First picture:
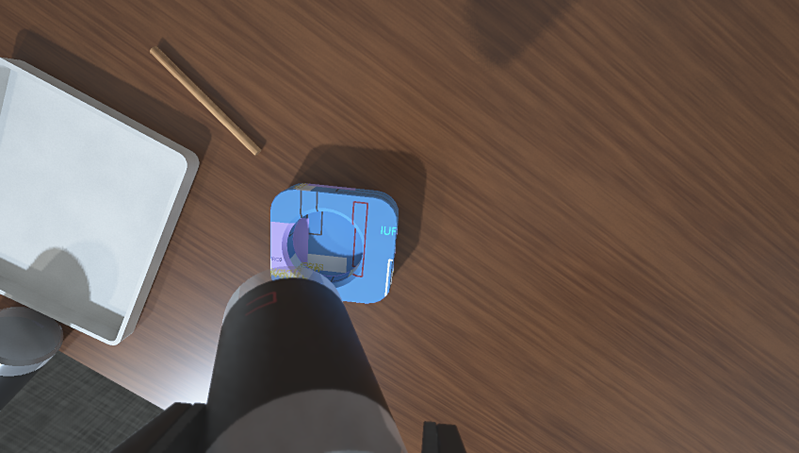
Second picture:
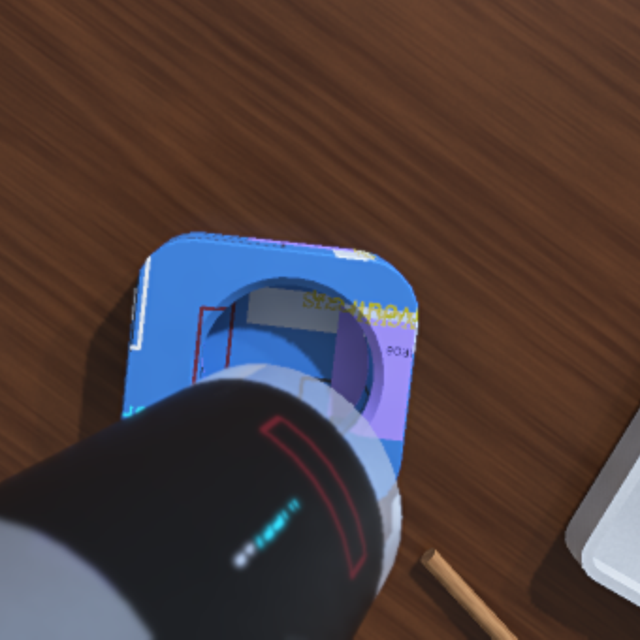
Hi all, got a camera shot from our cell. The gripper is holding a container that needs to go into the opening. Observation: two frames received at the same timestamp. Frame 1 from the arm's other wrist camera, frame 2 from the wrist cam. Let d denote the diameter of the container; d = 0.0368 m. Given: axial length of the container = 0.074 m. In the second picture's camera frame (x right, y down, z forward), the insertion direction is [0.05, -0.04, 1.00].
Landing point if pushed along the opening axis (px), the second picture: (272, 373)
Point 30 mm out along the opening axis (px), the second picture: (289, 415)
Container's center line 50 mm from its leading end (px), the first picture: (300, 437)
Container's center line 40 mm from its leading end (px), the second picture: (127, 630)
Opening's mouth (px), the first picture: (323, 249)
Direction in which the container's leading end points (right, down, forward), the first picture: [-0.33, -0.27, 0.90]
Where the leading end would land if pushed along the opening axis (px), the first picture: (329, 249)
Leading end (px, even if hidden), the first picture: (286, 316)
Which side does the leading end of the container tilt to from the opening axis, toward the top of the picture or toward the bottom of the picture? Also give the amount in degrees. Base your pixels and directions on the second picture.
Down, 1°
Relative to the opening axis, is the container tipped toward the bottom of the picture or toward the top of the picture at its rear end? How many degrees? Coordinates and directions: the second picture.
Up, 1°
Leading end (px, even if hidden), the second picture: (274, 491)
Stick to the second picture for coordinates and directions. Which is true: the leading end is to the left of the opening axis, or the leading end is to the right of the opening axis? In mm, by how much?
Left, 3 mm
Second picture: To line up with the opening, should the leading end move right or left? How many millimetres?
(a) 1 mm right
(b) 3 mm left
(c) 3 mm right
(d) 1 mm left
c
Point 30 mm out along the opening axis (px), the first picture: (307, 274)
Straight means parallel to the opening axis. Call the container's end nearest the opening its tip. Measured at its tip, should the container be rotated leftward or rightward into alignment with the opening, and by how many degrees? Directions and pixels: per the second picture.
Leftward, 22°
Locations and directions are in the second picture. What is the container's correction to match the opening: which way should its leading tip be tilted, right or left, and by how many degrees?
Left, 22 degrees
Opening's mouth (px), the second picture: (286, 373)
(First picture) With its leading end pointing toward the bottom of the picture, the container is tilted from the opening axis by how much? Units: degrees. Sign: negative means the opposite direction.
-1
